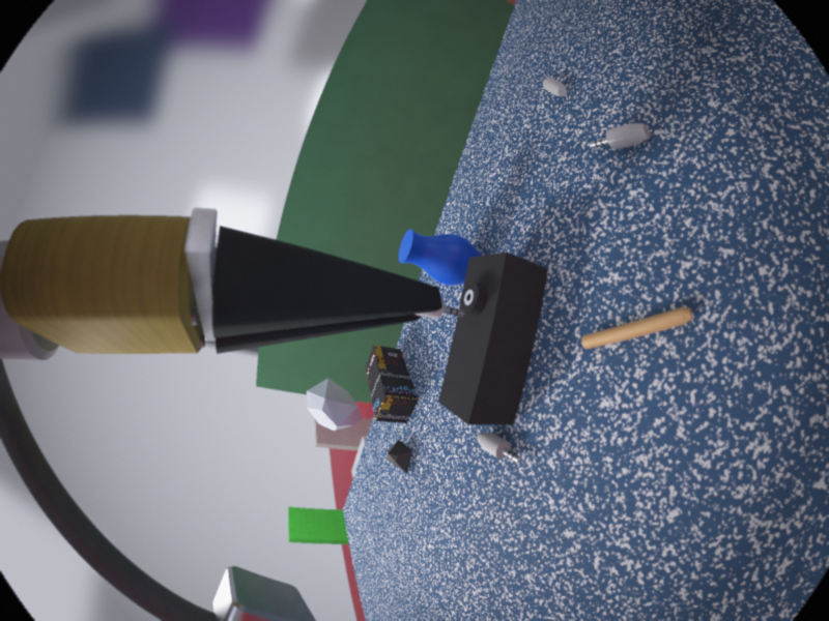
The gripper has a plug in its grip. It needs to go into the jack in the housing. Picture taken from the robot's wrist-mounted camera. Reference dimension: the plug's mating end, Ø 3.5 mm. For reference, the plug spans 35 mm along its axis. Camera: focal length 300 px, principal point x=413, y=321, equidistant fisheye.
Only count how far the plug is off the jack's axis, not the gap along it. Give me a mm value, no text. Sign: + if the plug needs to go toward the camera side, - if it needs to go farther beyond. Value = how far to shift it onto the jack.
-4.0
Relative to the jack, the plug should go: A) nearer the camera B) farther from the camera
B
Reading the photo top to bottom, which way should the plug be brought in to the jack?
Toward the top
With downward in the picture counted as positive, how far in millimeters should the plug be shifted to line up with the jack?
-8.6 mm
